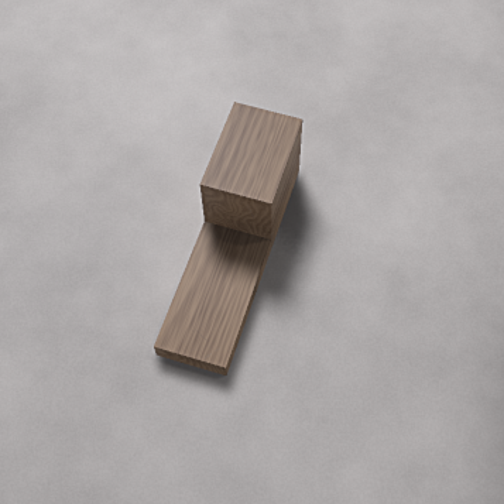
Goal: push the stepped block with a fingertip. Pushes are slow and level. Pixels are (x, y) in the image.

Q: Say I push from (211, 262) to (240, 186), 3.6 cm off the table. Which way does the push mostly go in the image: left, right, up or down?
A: up

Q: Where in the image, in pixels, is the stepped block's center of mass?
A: (243, 206)

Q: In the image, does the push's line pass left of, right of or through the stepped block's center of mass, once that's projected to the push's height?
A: Through it

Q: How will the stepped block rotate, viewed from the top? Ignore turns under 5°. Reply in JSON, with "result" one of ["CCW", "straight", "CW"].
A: {"result": "straight"}
